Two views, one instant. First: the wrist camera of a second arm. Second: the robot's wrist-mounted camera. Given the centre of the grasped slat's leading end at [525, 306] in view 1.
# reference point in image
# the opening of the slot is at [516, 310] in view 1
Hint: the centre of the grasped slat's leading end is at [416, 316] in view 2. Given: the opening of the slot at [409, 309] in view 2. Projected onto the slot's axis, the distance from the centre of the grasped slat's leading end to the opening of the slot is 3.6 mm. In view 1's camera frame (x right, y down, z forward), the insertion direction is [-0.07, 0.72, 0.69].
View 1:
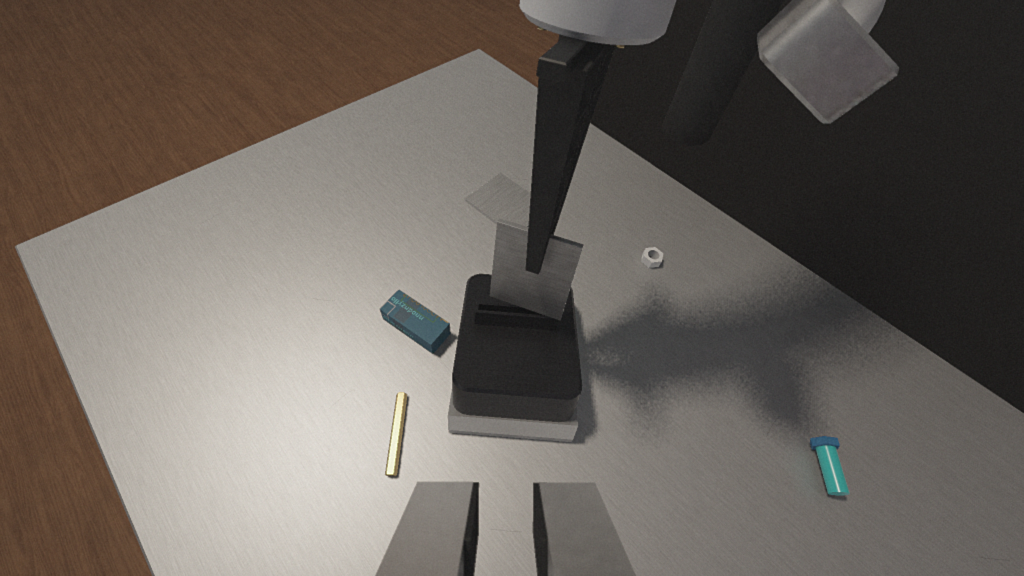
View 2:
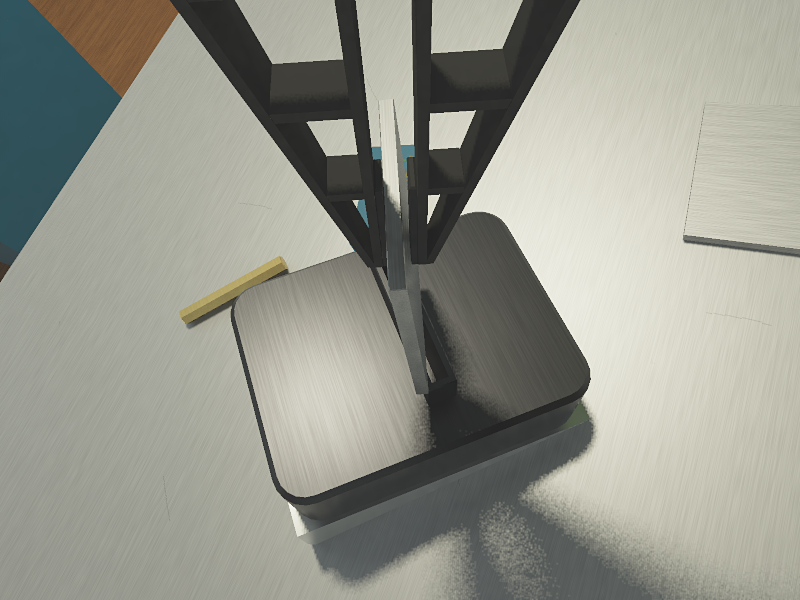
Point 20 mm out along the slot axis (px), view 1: [519, 289]
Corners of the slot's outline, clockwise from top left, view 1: [478, 303], [555, 310], [555, 316], [478, 309]
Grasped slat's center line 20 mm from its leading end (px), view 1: [529, 286]
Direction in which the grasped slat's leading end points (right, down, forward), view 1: [-0.09, 0.67, 0.73]
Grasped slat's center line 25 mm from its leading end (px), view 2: [409, 278]
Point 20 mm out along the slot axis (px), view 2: [406, 276]
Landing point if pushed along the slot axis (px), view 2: [416, 321]
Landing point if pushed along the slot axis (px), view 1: [524, 310]
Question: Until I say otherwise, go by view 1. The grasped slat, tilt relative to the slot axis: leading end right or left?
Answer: Left
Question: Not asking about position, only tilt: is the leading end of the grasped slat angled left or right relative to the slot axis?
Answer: Left
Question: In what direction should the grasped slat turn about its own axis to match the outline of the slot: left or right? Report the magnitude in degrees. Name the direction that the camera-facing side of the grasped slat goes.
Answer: 17.6° right
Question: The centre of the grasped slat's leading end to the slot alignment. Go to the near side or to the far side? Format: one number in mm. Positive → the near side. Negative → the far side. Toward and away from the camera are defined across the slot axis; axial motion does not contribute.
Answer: 1
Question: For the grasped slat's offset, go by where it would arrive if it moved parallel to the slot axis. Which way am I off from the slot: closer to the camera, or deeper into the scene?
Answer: Deeper into the scene.
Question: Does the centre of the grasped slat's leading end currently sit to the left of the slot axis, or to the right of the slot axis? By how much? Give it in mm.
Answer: 5 mm right
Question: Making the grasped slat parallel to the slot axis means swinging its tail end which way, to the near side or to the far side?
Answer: Far side
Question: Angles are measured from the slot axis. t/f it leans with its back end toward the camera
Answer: true
